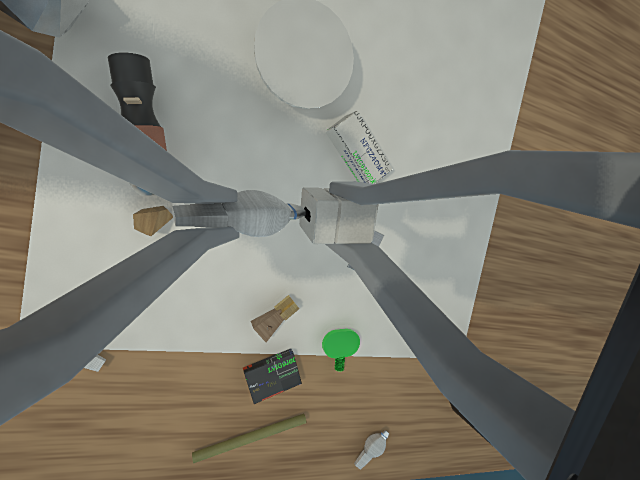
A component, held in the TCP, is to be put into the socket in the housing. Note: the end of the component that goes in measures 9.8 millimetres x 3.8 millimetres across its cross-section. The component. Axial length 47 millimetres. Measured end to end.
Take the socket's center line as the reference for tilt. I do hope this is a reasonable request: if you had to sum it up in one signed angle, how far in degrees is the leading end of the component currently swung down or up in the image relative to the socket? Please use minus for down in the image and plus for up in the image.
+3°
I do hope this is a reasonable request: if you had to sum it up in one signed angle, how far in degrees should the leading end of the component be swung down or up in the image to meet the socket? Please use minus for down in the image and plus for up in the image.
-3°
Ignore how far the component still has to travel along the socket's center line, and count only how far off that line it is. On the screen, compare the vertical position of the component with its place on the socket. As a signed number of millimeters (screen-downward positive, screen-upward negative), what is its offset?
-1.3 mm
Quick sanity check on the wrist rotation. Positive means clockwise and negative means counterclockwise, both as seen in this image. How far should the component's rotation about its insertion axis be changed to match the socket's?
-8°
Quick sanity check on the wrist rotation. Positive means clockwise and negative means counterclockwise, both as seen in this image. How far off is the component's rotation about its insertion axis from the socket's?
8°
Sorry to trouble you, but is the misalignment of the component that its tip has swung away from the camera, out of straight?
Yes
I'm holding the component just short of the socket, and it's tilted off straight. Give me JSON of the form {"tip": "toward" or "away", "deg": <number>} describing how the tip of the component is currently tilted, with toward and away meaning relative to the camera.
{"tip": "away", "deg": 10}
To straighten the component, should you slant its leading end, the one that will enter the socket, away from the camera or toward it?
toward
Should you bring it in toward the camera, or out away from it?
In toward the camera
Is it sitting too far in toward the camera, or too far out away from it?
Too far out away from it
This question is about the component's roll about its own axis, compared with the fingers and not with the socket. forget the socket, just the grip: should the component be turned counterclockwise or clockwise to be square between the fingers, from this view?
counterclockwise
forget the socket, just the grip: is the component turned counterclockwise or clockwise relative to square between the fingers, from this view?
clockwise
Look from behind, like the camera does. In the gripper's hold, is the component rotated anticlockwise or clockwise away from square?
It's rotated clockwise by 25 degrees.
